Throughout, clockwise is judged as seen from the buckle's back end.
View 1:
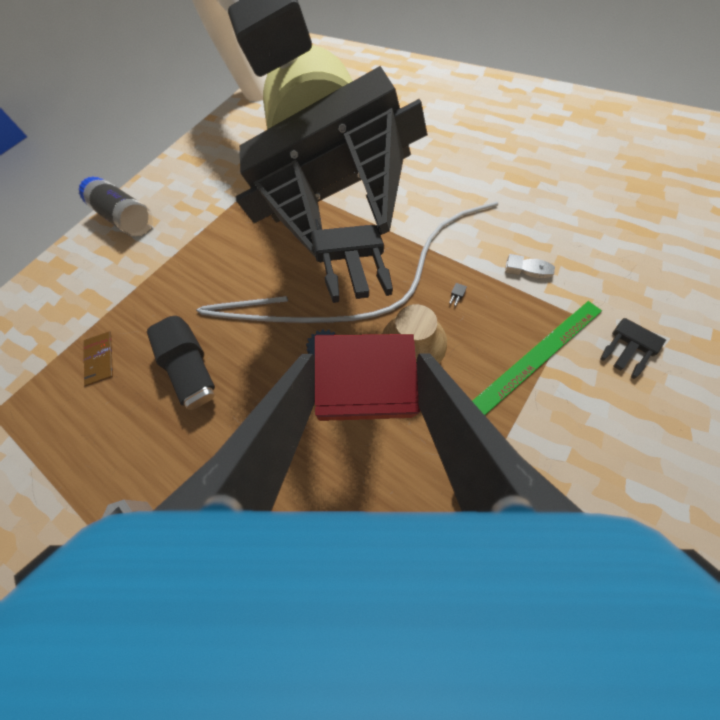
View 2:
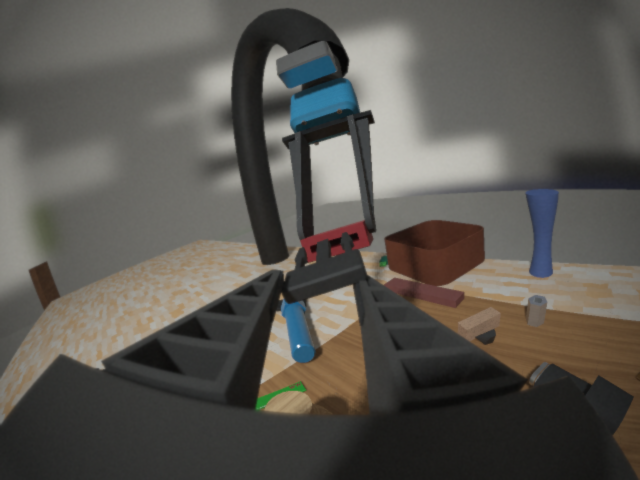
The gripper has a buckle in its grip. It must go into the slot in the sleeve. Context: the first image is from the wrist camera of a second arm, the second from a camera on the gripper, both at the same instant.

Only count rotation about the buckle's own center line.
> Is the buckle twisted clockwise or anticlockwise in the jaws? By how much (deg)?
23.1° anticlockwise
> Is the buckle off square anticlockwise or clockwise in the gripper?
anticlockwise
